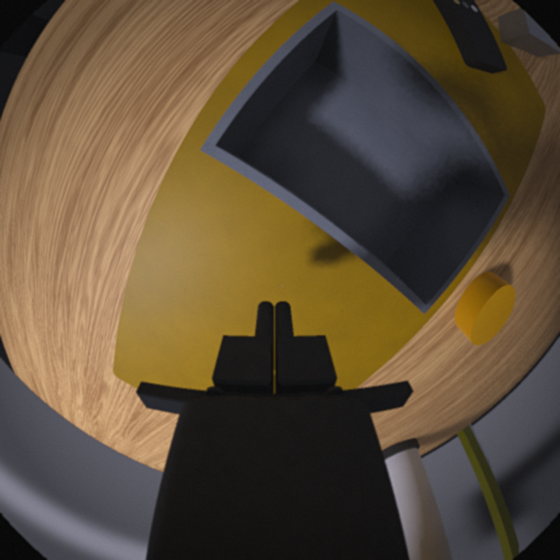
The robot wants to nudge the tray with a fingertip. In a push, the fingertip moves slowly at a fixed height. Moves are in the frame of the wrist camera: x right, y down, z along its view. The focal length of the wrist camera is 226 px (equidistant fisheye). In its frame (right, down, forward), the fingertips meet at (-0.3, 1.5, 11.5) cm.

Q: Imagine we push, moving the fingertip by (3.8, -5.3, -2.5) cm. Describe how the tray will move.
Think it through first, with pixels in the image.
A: The push goes from (274, 310) to (360, 195).
In the image, it goes mostly up.
The center of mass is at (371, 162). Projected to the push's height, it's at (387, 161).
The push's line passes through the center of mass.
Pushing up, through the center of mass, slides it with almost no turn.
Answer: It slides along with almost no turn.

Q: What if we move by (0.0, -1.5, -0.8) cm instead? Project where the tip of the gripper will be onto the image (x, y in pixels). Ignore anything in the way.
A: (273, 281)

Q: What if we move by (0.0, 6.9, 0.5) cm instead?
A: (275, 419)

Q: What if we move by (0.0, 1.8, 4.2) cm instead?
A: (275, 327)

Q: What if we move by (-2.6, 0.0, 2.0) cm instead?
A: (232, 305)
